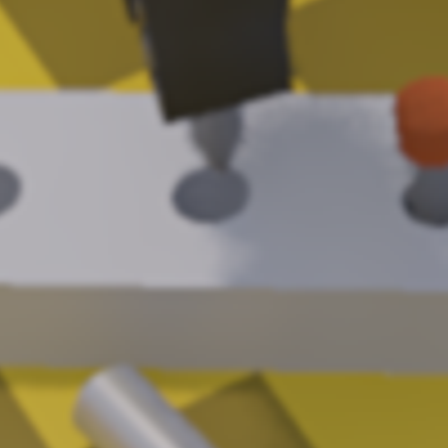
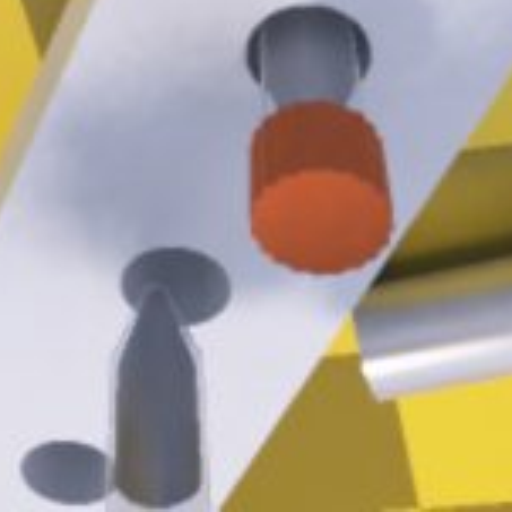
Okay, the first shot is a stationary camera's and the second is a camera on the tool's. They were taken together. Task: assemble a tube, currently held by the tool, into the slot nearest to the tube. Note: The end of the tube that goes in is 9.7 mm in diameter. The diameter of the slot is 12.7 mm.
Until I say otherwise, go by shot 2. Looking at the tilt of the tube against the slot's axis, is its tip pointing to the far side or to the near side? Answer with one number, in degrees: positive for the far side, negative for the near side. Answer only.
+1
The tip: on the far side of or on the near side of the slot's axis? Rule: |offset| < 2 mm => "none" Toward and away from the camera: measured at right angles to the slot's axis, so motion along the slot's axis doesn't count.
near side
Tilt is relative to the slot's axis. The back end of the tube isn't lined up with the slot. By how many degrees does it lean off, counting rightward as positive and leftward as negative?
+5°
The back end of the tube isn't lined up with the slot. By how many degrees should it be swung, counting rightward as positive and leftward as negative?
-5°
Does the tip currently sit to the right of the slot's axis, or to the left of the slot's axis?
left
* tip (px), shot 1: [221, 169]
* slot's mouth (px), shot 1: [210, 194]
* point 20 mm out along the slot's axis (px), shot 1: [195, 104]
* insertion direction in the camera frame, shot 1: [0.08, 0.68, 0.73]
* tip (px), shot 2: [155, 289]
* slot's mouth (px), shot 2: [175, 287]
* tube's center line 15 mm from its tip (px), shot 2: [157, 423]
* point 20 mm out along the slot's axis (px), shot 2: [164, 468]
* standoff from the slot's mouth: 2.5 mm
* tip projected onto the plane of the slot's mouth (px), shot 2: [157, 269]
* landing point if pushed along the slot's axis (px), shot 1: [223, 181]
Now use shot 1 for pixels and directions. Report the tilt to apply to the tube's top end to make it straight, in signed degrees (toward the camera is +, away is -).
-5°
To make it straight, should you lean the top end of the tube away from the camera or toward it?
away
